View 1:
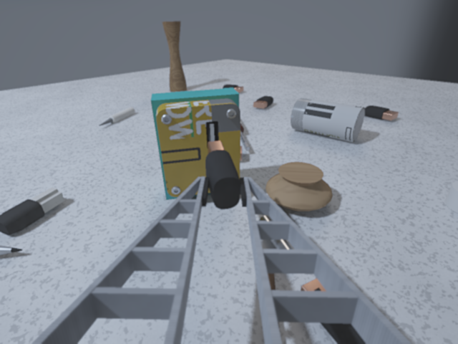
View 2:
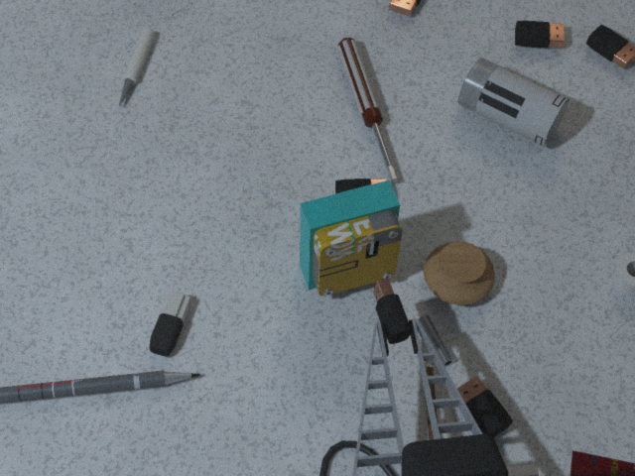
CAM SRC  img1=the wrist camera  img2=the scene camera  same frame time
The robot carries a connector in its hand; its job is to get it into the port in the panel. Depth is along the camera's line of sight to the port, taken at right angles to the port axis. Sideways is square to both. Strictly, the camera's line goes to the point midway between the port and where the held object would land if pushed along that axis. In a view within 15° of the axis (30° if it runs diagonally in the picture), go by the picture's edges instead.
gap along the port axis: 20.4 mm
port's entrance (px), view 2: [372, 249]
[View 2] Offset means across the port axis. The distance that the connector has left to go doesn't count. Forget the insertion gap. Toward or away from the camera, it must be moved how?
Toward the camera
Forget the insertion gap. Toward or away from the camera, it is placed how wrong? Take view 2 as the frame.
Too far away from the camera
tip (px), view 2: [380, 284]
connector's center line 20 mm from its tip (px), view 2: [393, 318]
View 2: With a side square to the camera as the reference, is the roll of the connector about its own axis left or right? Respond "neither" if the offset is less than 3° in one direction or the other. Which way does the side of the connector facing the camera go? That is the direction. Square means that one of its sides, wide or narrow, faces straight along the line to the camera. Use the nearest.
right
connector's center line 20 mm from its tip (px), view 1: [222, 178]
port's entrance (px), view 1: [212, 135]
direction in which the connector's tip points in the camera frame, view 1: [-0.18, -0.56, 0.81]
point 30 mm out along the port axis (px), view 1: [222, 158]
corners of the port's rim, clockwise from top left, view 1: [205, 121], [218, 120], [219, 147], [207, 149]
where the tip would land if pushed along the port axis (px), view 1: [208, 140]
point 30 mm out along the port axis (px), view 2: [391, 296]
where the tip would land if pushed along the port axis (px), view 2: [367, 253]
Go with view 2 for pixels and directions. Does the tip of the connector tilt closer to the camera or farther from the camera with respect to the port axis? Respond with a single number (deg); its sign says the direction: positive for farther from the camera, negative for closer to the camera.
-5.8
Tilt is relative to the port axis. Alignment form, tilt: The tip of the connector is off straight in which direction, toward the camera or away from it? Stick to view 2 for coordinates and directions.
The tip is off straight by 5.8° toward the camera.
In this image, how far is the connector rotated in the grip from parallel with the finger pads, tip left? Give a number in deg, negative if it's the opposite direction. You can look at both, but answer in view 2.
11.8
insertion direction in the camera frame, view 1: [-0.18, -0.47, 0.86]
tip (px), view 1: [214, 155]
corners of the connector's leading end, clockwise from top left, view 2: [376, 280], [388, 277], [384, 289], [372, 292]
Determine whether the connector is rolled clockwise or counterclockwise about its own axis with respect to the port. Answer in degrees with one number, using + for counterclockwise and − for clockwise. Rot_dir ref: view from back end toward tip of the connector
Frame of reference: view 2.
-1.4
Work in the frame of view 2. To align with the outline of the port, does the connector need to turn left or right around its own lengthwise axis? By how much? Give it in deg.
1.4° left
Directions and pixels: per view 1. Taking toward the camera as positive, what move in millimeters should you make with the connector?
1.7 mm
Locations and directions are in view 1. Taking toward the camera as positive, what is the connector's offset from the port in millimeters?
-1.7 mm
